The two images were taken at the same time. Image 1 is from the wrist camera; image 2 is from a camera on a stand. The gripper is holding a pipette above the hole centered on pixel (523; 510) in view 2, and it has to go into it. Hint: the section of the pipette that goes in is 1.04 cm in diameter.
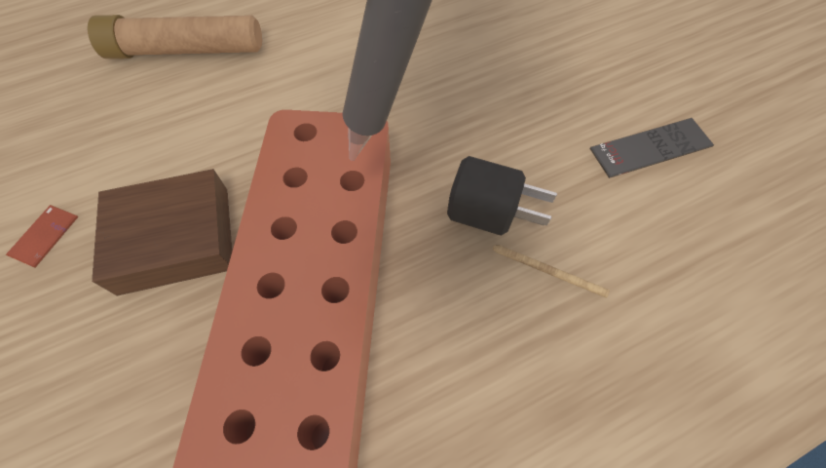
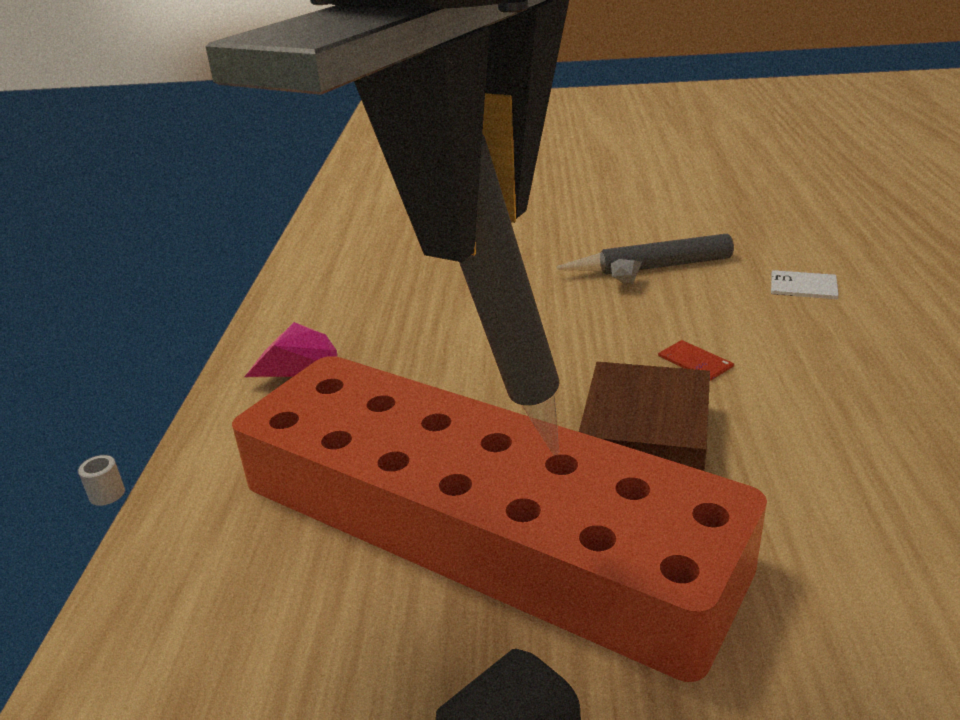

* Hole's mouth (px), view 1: [344, 231]
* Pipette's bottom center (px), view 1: [352, 158]
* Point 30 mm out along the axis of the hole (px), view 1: [333, 193]
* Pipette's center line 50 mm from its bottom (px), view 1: [379, 67]
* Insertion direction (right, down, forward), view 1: [0.00, 0.46, 0.89]
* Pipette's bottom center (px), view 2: [555, 452]
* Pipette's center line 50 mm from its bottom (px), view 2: [510, 319]
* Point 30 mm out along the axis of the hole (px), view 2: [519, 432]
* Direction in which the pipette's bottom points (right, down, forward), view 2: [0.27, 0.71, 0.65]
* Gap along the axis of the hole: 31.6 mm
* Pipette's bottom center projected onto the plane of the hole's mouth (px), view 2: [556, 535]
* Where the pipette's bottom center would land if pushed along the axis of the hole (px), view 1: [360, 202]
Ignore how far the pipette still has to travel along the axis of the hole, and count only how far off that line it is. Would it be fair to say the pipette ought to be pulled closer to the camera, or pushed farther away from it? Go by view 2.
pushed
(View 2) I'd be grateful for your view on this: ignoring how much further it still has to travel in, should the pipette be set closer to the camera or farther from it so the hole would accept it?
farther
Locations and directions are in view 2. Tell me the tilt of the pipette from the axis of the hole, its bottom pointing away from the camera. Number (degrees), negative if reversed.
11
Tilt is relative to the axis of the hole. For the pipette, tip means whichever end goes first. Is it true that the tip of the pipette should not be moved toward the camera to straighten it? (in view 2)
No
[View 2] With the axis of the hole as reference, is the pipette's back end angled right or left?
Left
